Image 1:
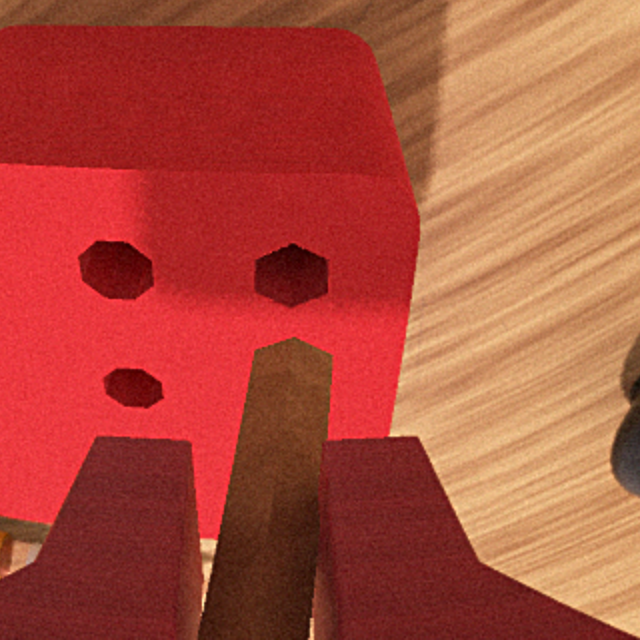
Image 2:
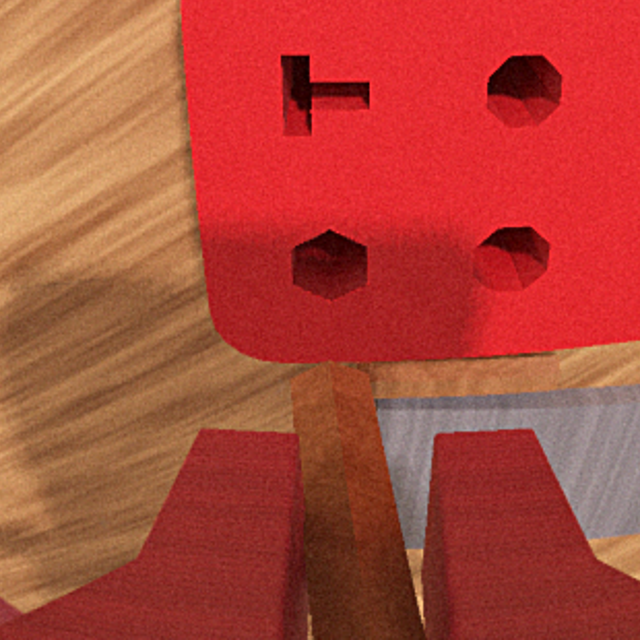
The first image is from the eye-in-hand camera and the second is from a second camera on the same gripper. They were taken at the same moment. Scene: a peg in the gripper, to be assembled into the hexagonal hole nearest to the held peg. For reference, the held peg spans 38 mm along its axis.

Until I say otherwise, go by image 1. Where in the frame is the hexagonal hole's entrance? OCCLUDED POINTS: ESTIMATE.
(291, 277)
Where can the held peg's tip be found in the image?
(293, 366)
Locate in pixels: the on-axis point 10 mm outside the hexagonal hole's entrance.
(291, 339)
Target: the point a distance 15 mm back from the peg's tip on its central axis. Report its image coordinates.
(275, 501)
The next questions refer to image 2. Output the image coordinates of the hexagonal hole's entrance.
(330, 267)
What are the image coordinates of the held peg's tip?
(329, 391)
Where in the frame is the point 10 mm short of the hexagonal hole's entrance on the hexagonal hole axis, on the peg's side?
(330, 323)
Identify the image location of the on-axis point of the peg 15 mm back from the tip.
(347, 516)
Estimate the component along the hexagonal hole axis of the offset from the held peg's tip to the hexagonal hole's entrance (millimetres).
16.7
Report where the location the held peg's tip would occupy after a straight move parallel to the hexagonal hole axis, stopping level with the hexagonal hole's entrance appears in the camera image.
(329, 289)
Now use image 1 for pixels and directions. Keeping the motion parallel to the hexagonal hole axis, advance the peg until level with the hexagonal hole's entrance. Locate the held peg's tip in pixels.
(293, 256)
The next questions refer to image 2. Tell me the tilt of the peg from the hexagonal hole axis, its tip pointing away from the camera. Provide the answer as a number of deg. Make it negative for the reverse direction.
1
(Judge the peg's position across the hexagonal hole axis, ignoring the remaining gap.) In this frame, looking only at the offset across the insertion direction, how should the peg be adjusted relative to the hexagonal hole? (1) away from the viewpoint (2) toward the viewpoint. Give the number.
2
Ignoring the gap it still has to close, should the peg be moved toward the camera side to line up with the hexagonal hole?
Yes
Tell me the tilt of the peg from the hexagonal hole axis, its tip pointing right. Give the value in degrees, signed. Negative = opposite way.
-5
